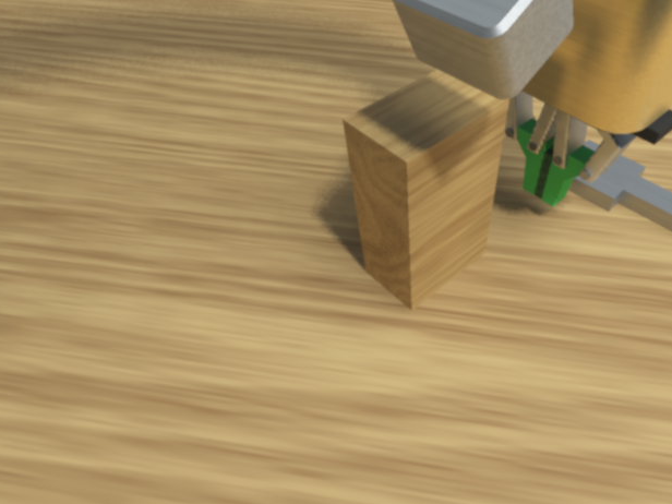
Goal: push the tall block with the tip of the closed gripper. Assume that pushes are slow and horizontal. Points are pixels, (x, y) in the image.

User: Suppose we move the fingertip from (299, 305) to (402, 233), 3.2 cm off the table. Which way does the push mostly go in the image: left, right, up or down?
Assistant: right

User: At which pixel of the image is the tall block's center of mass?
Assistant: (427, 198)

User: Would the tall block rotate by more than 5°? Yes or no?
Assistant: No
